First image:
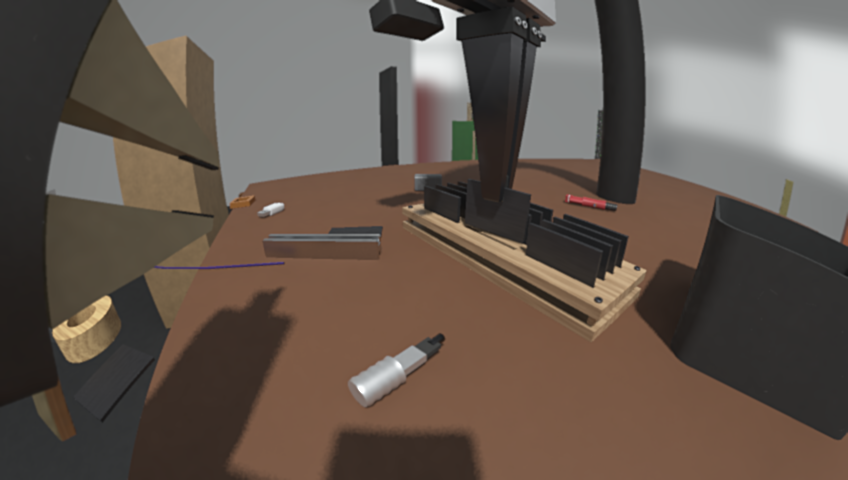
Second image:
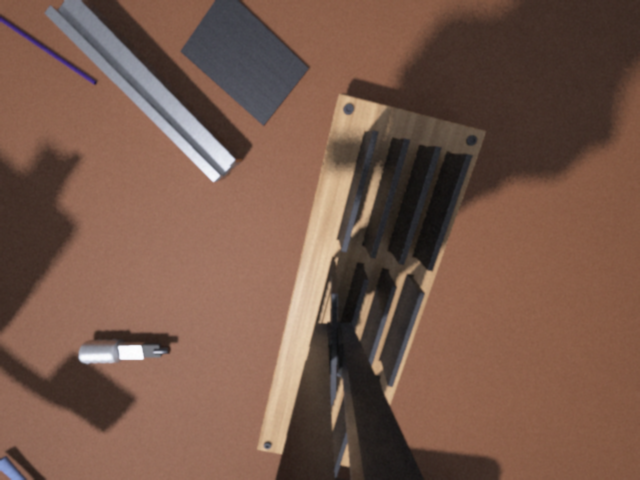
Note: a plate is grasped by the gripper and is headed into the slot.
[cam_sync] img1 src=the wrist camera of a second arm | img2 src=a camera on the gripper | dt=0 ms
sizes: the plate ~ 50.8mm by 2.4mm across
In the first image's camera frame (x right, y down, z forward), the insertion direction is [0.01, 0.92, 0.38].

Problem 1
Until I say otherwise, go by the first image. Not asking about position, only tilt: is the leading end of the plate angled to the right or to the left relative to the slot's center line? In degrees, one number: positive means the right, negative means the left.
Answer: -2
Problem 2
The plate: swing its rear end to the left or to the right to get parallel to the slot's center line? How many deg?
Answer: 2 degrees left
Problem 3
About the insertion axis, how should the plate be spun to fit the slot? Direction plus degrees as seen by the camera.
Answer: CW 13°
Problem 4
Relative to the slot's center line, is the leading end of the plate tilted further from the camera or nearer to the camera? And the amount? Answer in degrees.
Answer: 2 degrees further
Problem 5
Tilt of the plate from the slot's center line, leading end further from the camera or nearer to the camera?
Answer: further
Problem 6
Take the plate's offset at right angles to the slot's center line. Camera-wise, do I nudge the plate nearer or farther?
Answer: nearer
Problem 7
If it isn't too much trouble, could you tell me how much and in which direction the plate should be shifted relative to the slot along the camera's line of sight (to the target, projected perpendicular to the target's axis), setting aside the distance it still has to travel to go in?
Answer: 3.5 mm toward the camera
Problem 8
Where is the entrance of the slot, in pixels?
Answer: (489, 236)
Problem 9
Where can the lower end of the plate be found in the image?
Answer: (493, 232)
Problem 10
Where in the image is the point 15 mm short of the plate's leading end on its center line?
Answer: (495, 213)
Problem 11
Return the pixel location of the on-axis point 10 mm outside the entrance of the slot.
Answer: (489, 223)
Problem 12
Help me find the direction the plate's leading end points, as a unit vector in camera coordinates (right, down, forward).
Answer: [-0.01, 0.91, 0.42]
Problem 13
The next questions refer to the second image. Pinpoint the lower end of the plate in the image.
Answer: (332, 306)
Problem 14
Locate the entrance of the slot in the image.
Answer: (323, 304)
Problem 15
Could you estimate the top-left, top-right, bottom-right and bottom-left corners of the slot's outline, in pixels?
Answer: (332, 256), (339, 258), (316, 347), (309, 346)
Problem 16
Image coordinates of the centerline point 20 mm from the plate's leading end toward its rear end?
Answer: (333, 328)
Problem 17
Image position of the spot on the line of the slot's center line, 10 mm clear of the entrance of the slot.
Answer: (324, 313)
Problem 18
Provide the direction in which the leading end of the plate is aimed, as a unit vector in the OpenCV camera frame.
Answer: [0.02, -0.31, 0.95]
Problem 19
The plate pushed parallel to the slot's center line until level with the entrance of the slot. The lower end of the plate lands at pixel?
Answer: (332, 305)
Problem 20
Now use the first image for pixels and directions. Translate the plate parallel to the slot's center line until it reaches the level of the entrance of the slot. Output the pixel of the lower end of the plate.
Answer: (493, 235)
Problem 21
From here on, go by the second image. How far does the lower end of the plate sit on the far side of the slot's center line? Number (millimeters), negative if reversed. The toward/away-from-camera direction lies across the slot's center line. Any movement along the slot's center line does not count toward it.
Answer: 0.8
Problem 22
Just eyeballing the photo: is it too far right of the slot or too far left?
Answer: It's too far right.
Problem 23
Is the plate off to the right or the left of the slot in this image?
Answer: The right
